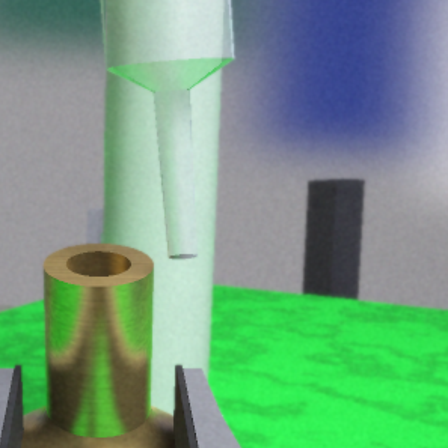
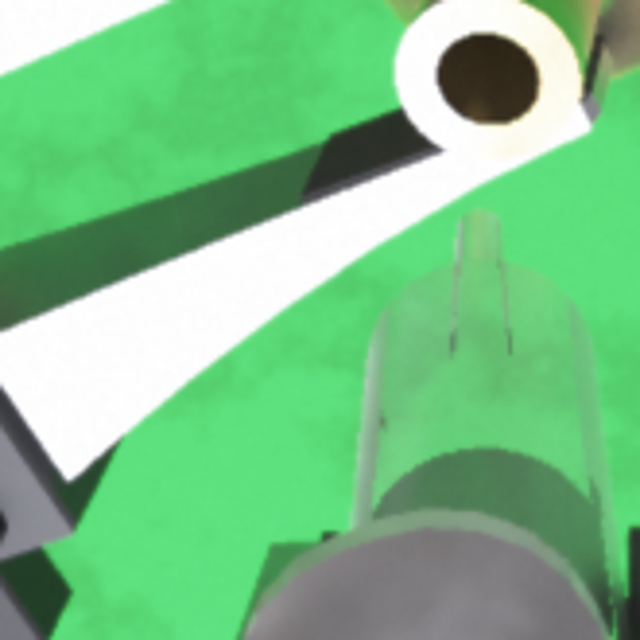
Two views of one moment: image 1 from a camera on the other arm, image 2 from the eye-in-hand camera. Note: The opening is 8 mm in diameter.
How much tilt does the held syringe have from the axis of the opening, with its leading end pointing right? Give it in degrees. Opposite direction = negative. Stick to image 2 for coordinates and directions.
-6

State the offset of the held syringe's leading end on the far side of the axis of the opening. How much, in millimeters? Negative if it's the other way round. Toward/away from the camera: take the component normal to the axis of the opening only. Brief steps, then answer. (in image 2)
Image 2: leading end at (479, 230), opening at (487, 79)
Image 1: leading end at (182, 256), opening at (98, 263)
Let g be the gap along the axis, d the offset away from image 2's camera, and s the offset to the right in image 2
s ≈ 2.7 mm
In image 2 it looks 10.7 mm out along the axis: 0.49 g + 0.87 d - 0.02 s = 10.7
In image 1 it looks 0.8 mm out along the axis: 0.92 g - 0.26 d + 0.29 s = 0.8
Solving: g = 3.0 mm, d = 10.7 mm
Answer: 10.7

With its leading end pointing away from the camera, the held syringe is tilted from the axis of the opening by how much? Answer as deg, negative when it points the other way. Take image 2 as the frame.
12
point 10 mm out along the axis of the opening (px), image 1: (98, 185)
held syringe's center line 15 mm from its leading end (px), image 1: (173, 126)
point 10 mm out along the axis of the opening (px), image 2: (465, 147)
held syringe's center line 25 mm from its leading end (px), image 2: (481, 385)
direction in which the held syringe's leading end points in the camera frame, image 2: [-0.03, -0.28, 0.96]
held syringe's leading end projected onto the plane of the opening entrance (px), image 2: (485, 208)
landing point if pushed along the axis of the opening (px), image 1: (182, 280)

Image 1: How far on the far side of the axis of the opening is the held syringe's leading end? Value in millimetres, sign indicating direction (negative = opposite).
-4.6

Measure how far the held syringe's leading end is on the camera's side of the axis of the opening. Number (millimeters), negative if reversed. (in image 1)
4.6
